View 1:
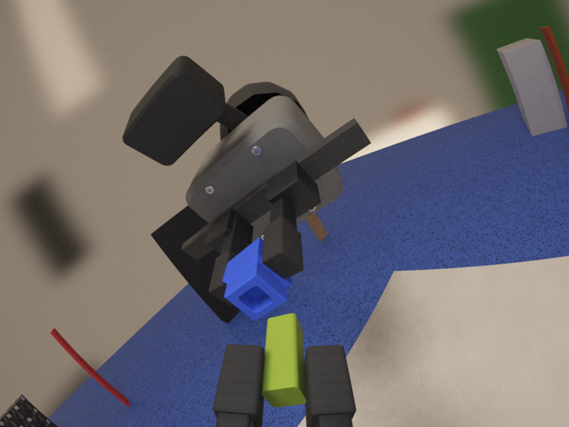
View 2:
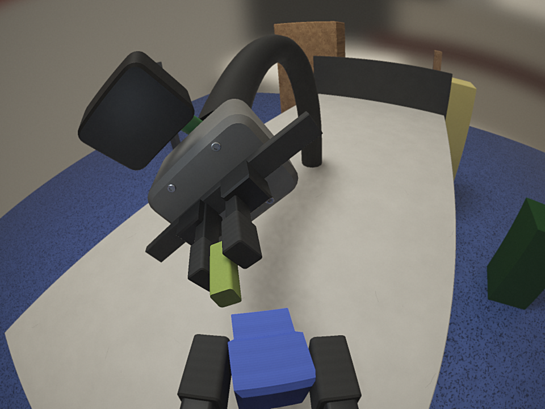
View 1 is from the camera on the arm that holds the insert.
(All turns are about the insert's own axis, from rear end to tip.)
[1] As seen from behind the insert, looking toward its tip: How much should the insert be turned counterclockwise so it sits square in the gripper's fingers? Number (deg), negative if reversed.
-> -18
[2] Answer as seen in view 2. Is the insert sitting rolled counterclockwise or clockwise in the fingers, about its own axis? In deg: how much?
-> Clockwise, 18°
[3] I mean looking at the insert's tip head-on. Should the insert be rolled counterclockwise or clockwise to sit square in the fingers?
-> Counterclockwise
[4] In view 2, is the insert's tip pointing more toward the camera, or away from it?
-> Toward
